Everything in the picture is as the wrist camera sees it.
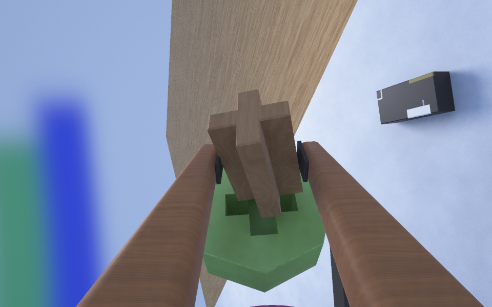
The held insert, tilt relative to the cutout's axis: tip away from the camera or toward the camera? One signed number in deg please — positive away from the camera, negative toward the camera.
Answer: -1
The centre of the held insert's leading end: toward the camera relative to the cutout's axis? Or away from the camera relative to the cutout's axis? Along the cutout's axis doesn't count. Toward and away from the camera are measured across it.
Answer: away
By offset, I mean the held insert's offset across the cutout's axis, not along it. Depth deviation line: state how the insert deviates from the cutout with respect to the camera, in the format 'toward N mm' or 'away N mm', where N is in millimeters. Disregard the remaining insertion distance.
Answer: away 3.9 mm
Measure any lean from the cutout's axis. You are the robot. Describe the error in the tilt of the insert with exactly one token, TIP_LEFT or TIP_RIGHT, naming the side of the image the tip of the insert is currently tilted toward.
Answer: TIP_RIGHT
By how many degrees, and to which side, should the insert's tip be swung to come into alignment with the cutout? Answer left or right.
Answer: 12 degrees, left
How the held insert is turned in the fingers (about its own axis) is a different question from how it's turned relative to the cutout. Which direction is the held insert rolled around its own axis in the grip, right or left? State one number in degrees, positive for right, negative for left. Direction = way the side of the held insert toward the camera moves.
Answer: 0
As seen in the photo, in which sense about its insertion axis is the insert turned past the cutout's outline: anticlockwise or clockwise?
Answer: clockwise
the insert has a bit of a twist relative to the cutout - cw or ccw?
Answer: cw
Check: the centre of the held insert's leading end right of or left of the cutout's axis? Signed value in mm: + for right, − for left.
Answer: 4.0
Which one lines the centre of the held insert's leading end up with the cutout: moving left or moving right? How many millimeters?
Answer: 4.0 mm left
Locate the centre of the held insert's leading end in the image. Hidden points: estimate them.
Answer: [269, 189]
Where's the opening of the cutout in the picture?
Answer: [260, 202]
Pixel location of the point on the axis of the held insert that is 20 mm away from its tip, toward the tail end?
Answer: [261, 161]
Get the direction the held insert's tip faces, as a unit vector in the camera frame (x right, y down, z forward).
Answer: [0.22, 0.67, 0.70]
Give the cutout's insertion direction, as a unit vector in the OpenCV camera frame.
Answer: [0.02, 0.68, 0.74]
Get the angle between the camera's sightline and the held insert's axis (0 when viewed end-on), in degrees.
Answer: 37
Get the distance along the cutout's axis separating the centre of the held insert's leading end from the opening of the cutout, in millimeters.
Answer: 4.9
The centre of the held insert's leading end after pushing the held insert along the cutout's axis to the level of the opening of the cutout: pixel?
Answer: [269, 195]
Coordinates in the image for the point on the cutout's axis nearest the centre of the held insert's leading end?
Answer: [260, 196]
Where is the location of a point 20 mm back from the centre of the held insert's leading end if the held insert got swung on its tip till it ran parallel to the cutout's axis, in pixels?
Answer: [271, 161]
